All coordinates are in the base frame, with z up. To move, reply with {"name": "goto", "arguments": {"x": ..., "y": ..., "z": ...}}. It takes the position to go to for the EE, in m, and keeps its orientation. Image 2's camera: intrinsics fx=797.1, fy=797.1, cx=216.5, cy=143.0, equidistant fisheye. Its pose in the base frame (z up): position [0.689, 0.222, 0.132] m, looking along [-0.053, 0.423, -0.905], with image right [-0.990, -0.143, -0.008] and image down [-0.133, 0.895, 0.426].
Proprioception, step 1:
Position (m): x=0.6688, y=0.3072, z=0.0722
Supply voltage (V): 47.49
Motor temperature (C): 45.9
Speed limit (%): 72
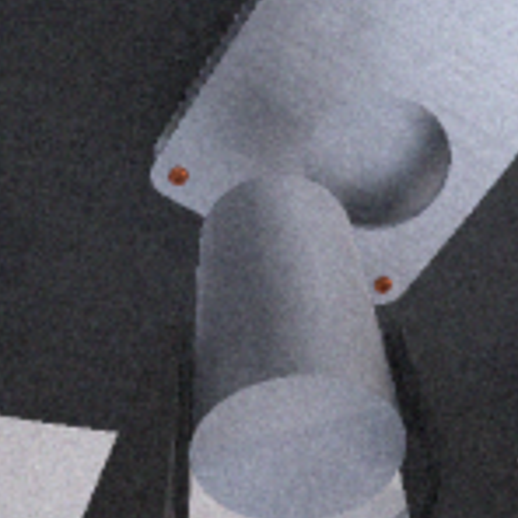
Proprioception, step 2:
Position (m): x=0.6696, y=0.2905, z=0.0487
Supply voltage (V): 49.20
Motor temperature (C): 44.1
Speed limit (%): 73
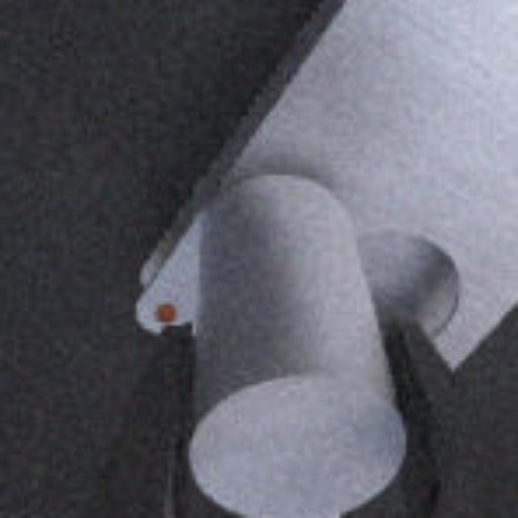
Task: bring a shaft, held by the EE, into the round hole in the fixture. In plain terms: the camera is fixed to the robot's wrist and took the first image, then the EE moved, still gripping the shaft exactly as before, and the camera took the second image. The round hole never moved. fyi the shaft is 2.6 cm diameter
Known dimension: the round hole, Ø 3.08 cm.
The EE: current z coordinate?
0.0487
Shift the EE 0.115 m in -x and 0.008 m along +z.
{"name": "goto", "arguments": {"x": 0.5546, "y": 0.2905, "z": 0.0567}}
